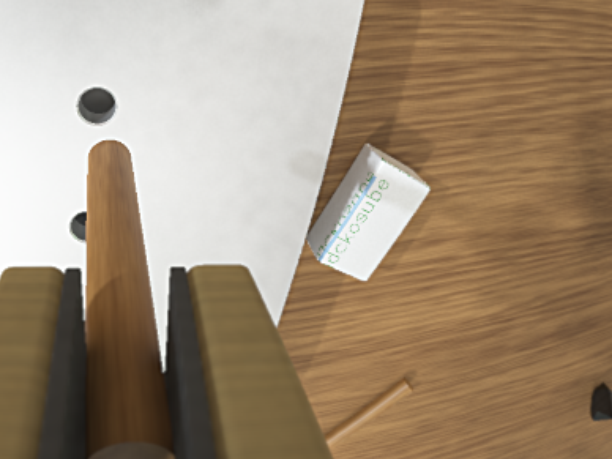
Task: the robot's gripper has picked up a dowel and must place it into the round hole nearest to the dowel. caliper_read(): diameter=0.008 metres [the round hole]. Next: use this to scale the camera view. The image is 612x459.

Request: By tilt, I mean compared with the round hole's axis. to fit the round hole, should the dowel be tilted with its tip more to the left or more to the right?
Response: right
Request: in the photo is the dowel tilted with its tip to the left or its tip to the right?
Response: left
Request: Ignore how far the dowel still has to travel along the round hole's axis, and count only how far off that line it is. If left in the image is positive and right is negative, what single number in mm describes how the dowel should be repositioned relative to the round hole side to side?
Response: +3.2 mm
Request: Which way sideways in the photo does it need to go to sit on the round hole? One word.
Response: left
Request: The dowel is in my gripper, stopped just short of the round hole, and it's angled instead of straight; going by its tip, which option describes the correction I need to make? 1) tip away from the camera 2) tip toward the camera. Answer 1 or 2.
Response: 1
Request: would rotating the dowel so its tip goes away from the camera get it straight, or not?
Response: yes
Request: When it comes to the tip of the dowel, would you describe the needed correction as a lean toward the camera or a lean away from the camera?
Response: Away
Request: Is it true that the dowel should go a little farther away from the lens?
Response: Yes
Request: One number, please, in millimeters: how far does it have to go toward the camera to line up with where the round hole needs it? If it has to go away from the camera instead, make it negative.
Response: -2.7 mm
